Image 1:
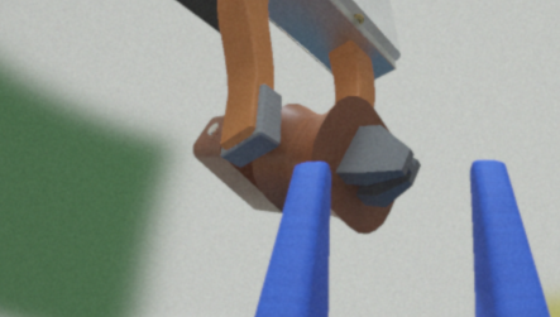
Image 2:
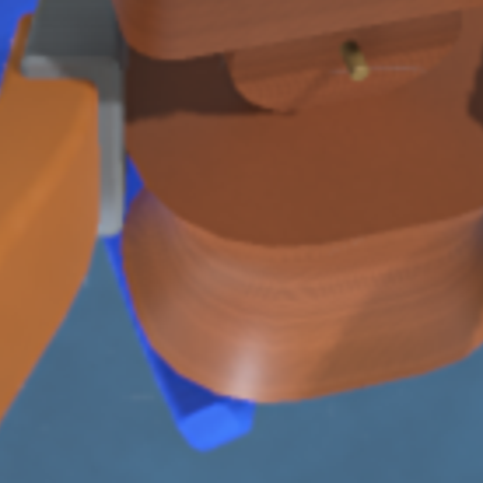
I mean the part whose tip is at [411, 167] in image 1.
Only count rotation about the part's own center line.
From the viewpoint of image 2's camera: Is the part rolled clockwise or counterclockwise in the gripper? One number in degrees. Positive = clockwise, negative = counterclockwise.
-14.0

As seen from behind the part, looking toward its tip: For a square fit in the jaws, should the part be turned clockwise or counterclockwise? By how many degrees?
clockwise, 14.0°

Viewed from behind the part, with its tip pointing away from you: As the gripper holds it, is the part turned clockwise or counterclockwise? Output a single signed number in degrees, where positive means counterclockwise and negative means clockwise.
14.0
